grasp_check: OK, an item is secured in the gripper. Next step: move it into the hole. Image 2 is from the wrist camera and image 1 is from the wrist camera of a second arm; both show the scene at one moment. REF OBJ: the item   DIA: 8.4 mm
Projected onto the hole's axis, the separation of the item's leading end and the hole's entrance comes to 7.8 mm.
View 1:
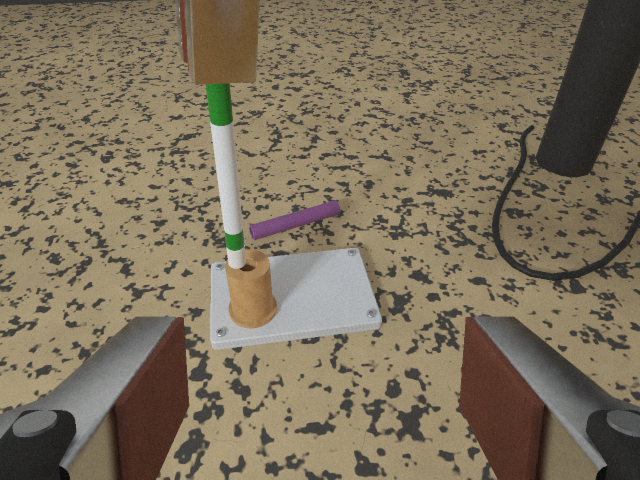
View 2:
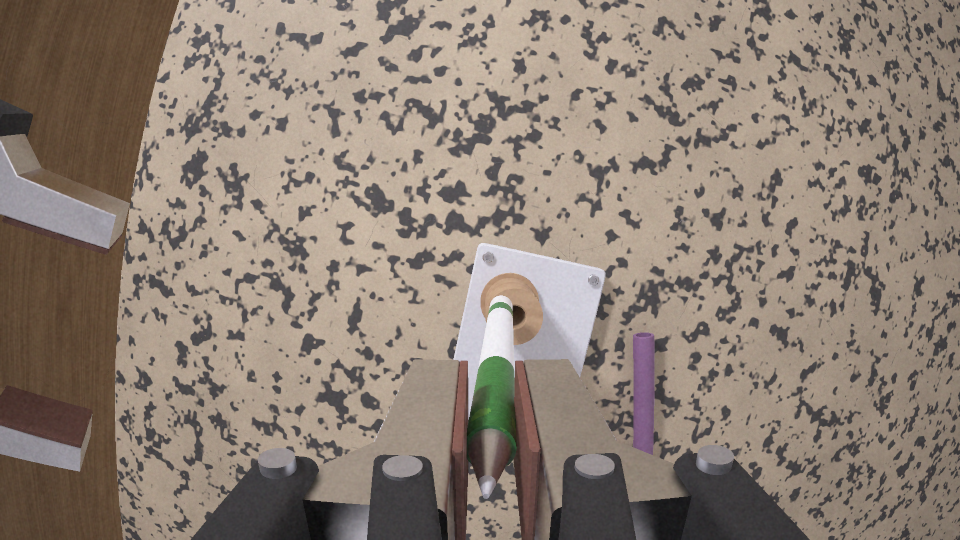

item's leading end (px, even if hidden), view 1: (237, 263)
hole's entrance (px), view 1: (247, 264)
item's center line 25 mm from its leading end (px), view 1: (233, 225)
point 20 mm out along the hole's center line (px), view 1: (243, 234)
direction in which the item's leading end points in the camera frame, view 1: [-0.04, 0.72, 0.69]
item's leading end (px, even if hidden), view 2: (501, 306)
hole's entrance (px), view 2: (514, 317)
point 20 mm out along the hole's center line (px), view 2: (518, 328)
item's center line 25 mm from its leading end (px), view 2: (500, 321)
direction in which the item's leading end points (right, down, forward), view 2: [0.05, -0.13, 0.99]
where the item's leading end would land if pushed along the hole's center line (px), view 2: (500, 302)
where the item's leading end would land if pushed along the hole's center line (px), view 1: (239, 274)

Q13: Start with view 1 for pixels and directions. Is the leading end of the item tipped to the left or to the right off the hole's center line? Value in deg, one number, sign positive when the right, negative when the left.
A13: -1

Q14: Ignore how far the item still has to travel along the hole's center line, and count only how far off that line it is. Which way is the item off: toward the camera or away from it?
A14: Toward the camera, 6 mm.

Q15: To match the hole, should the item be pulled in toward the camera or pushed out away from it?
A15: Pushed out

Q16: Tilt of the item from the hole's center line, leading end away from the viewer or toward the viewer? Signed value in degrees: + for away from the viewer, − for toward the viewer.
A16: 3

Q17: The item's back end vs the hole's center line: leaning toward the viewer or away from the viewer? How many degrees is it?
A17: 3° toward
